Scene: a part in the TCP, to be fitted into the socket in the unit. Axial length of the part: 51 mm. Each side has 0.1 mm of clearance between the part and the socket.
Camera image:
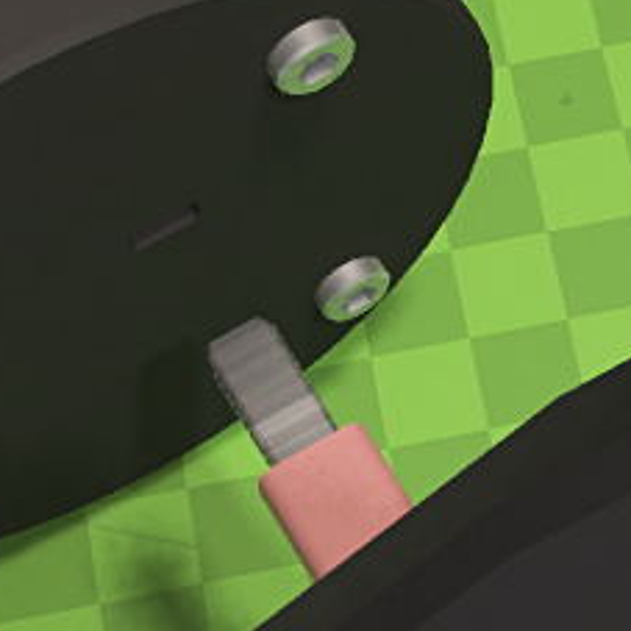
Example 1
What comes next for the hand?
It's lined up and straight, so slide it straight in.

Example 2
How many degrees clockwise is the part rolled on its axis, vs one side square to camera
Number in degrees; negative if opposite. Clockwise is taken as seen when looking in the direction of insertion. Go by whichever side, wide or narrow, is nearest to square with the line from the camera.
7

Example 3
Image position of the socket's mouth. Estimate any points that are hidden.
(165, 226)

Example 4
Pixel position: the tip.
(234, 335)

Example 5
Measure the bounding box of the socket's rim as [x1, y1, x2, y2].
[129, 203, 200, 250]

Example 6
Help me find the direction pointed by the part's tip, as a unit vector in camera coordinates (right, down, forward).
[-0.52, -0.75, 0.41]

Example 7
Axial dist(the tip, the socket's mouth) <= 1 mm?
no

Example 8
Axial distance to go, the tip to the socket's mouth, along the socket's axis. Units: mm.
11 mm

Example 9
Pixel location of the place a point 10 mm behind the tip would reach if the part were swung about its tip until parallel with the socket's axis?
(300, 441)

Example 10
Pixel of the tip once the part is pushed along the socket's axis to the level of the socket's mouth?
(166, 226)
